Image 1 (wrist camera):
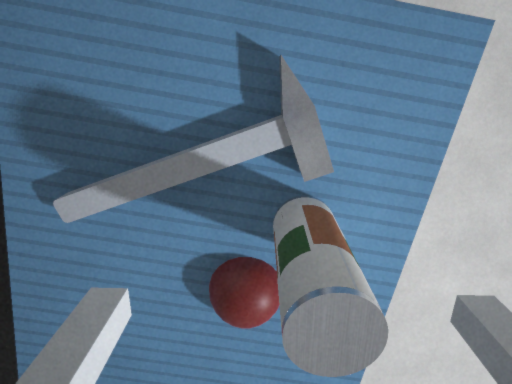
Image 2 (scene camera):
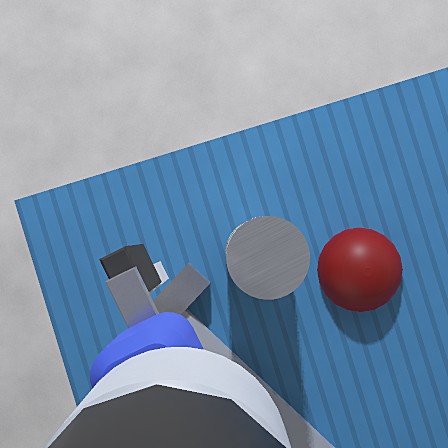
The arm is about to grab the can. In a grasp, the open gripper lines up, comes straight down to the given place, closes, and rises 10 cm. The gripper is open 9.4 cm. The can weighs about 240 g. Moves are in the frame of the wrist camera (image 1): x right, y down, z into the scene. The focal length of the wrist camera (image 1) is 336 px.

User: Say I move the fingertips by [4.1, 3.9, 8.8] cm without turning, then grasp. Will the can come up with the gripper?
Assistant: Yes.
